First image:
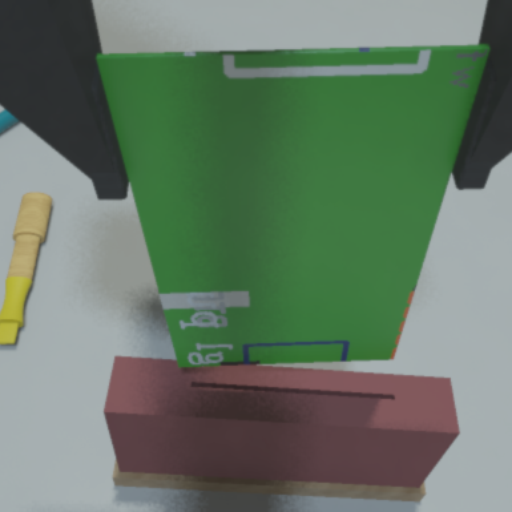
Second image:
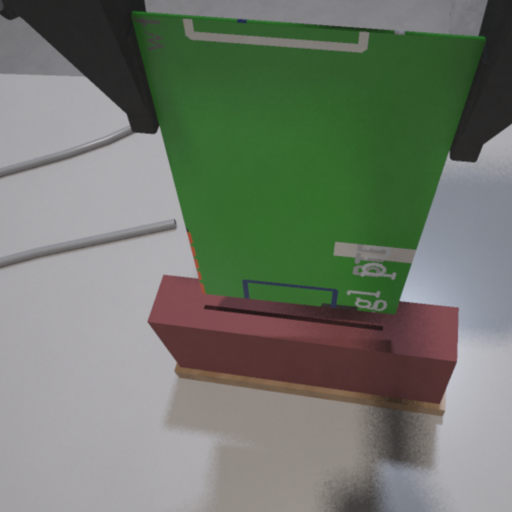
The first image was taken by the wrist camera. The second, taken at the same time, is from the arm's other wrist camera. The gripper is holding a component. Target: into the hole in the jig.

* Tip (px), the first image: [286, 362]
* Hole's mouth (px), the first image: [294, 390]
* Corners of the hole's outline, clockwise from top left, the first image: [194, 381], [391, 394], [391, 399], [194, 386]
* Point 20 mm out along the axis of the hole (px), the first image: [303, 349]
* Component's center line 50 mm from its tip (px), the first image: [289, 227]
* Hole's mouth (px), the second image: [291, 317]
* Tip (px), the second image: [297, 302]
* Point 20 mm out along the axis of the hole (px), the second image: [283, 284]
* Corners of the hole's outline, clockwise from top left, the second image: [207, 305], [380, 325], [379, 330], [206, 309]
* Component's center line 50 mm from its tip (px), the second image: [300, 183]
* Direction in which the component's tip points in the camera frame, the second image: [0.00, 0.56, 0.83]
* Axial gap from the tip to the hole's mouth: 12.1 mm
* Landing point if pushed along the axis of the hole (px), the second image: [301, 321]
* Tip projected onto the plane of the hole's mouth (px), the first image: [281, 386]
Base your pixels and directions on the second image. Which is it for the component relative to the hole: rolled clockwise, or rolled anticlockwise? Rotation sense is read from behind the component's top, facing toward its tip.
Anticlockwise
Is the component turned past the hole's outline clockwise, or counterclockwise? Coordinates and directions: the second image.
counterclockwise
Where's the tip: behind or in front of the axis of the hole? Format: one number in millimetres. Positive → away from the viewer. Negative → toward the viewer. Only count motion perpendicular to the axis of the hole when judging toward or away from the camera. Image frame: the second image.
-2.1
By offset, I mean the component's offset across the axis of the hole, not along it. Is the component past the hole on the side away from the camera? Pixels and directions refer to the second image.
No
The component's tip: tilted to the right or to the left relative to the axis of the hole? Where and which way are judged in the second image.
Left
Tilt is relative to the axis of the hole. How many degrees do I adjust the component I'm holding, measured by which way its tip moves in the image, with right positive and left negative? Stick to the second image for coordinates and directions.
6°
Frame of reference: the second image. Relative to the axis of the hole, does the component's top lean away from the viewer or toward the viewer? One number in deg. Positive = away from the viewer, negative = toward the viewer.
1
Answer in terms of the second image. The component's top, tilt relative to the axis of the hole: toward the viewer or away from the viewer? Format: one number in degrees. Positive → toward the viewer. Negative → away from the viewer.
-1
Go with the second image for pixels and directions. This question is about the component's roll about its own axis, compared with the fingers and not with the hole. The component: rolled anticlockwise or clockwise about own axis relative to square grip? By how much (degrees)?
0 degrees
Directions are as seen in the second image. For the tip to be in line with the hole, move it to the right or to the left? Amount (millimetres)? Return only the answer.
Left, 2.8 mm
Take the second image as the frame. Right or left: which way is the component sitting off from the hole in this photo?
right
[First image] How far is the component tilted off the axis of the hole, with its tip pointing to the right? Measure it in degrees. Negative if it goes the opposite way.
5
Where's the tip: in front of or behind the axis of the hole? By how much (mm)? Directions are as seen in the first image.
Behind, 0.4 mm
